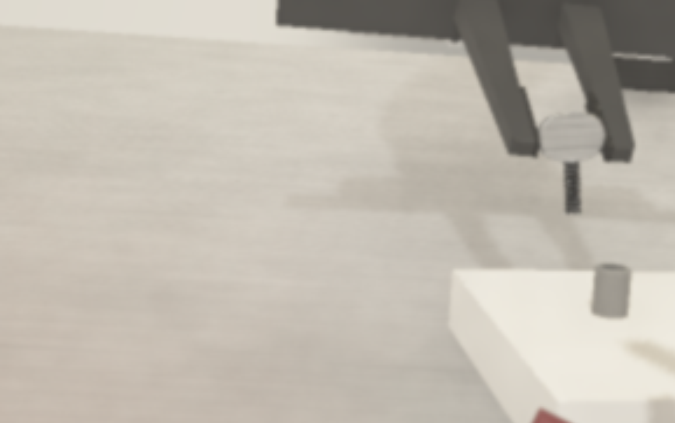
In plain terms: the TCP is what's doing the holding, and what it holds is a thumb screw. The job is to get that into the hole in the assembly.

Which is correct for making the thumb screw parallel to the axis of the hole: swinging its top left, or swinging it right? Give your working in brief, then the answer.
Bottom at x=573, y=213
20 mm back along its center line: x=570, y=122
If it were straight, that would be at x=580, y=122
The difference has a component of 10.5 px left
At about 4.63 px/mm, that's 10.5 / 4.63 = 2.3 mm
Its top leans asin(2.3 / 20) = 7° that way, so its bottom points right
So: Right
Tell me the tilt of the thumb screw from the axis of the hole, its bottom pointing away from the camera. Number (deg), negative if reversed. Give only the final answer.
-2
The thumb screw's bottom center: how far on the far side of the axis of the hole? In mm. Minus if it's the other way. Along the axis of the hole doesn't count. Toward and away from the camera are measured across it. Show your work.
Bottom at x=573, y=213, hole at x=613, y=267
Gap along the axis ≈ 3.9 mm
Pushed straight in, it lands at x=571, y=230
Its miss has a component of 32.1 px farther from the camera
Scale that way ≈ 1.07 px/mm
Offset = 32.1 / 1.07 = 30.0 mm
So: 30.0
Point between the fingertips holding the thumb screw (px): x=573, y=152
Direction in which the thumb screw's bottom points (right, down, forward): [0.04, 1.00, 0.06]
